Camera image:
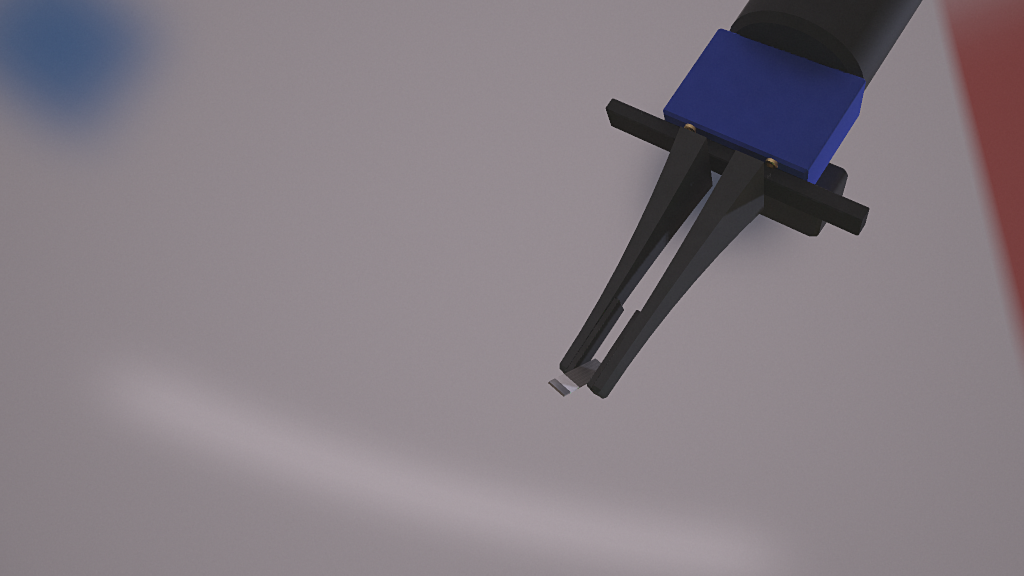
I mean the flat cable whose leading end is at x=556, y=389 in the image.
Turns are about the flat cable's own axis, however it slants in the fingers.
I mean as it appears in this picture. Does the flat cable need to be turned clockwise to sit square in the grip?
No
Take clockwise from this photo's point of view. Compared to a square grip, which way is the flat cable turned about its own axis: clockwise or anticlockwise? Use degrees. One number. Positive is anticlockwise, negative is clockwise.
-9
